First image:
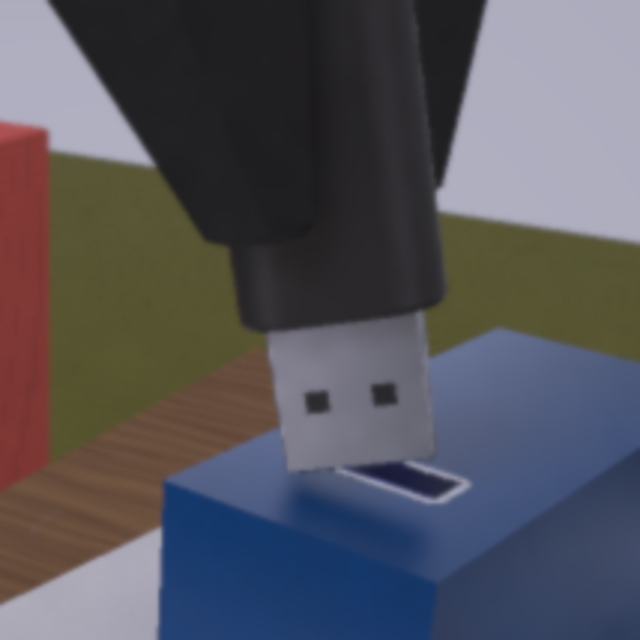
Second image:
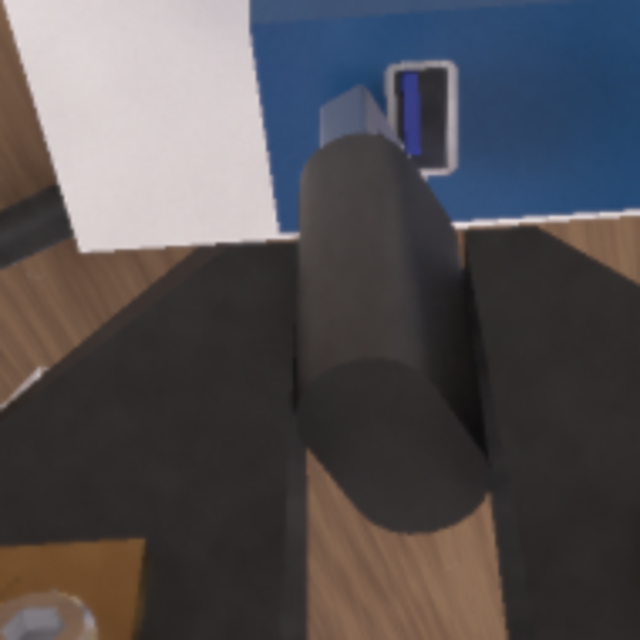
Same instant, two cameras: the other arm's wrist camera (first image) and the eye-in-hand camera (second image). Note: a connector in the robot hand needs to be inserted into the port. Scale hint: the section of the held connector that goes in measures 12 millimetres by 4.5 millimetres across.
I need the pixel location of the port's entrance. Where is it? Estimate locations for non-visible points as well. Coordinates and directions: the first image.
(385, 470)
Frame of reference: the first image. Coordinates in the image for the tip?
(363, 460)
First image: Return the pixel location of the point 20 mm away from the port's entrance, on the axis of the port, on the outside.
(411, 237)
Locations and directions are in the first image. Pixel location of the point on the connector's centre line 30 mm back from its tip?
(311, 81)
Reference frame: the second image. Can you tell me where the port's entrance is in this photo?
(422, 121)
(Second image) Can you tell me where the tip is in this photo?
(375, 146)
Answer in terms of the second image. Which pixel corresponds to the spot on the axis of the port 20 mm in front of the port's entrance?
(436, 285)
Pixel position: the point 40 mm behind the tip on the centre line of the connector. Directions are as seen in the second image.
(392, 418)
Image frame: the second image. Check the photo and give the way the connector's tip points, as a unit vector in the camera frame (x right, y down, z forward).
[-0.01, -0.63, 0.78]
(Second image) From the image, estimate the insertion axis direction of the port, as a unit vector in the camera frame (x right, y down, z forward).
[-0.03, -0.81, 0.59]
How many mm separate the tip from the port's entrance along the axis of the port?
2.4 mm
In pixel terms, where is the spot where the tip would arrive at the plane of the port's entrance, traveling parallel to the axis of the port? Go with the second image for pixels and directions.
(374, 127)
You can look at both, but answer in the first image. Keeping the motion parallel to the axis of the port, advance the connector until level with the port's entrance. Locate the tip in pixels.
(360, 487)
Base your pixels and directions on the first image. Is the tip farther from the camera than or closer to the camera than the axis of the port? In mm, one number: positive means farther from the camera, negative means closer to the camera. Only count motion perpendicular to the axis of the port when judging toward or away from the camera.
-4.0
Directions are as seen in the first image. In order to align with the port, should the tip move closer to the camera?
no
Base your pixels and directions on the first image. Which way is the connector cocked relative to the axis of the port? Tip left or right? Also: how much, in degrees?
right, 13 deg
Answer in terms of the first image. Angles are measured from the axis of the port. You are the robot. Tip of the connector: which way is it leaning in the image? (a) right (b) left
a
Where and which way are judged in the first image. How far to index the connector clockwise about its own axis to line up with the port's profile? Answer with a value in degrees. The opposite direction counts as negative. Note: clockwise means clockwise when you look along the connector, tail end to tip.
27
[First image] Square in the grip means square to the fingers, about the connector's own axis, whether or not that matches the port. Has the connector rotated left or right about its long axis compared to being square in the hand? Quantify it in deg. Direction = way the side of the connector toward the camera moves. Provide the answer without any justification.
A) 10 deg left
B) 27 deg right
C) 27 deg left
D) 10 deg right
B
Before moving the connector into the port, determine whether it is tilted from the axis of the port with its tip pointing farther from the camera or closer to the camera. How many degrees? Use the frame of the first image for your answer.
closer, 8 deg
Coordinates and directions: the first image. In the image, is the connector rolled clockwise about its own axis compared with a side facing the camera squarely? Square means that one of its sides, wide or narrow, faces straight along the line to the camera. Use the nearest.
yes
